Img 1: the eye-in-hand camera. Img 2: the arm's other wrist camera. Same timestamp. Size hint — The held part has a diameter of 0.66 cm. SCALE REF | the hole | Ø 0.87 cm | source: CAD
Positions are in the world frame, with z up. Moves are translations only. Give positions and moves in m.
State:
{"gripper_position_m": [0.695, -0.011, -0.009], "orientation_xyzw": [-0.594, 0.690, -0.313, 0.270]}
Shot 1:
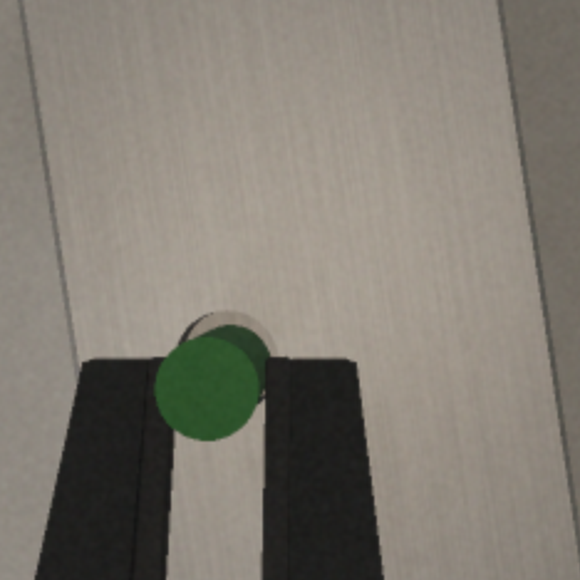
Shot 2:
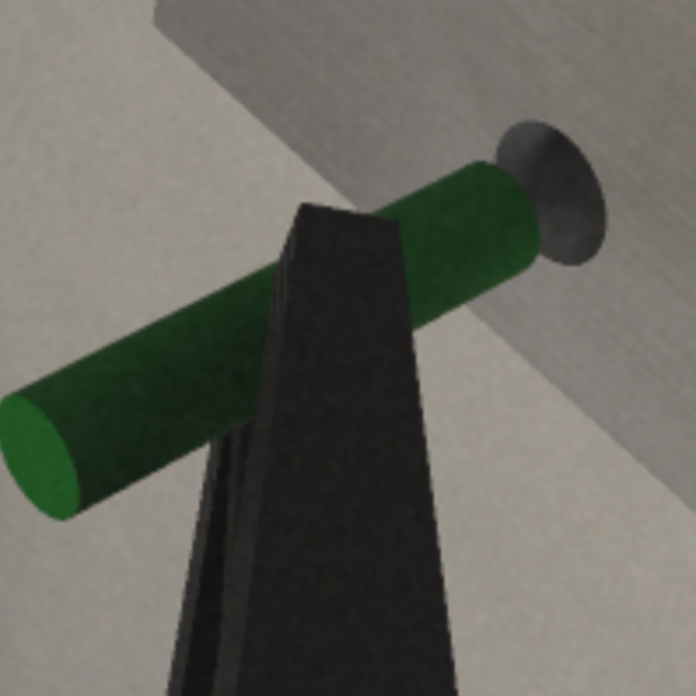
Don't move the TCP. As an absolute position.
[0.695, -0.011, -0.009]
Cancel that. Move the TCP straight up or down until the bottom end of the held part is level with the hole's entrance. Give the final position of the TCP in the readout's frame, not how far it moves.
[0.695, -0.011, -0.013]
